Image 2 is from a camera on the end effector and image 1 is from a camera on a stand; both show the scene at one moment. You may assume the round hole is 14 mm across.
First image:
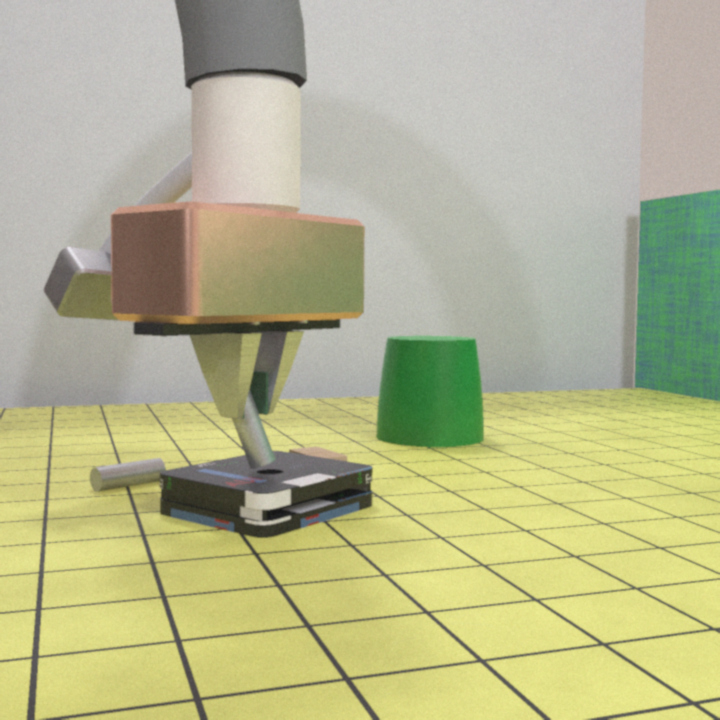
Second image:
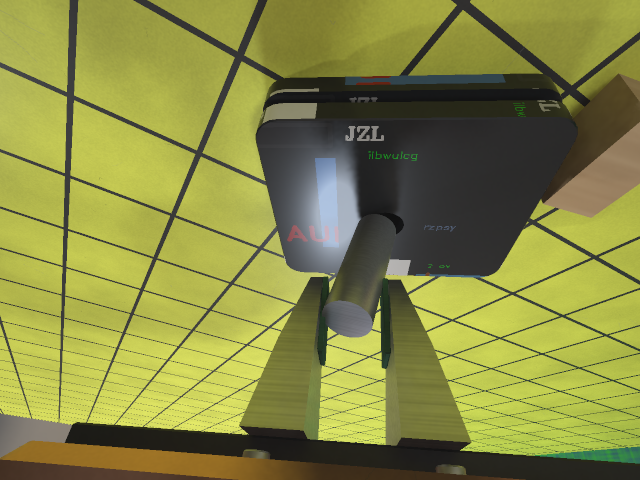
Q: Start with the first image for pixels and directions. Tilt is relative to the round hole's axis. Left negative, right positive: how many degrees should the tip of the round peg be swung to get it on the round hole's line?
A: -20.4°
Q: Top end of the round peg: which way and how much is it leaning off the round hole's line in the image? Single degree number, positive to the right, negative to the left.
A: -20.4°
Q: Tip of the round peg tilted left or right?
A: Right
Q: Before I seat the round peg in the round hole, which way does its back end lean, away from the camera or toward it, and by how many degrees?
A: Away from the camera, by 2.5 degrees.
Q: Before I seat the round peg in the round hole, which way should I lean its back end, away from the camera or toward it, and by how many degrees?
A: Toward the camera, by 2.5 degrees.
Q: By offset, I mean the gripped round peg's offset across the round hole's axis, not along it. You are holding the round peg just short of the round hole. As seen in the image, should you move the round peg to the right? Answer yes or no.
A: Yes
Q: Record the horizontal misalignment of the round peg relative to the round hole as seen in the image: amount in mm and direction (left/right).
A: 3.6 mm left
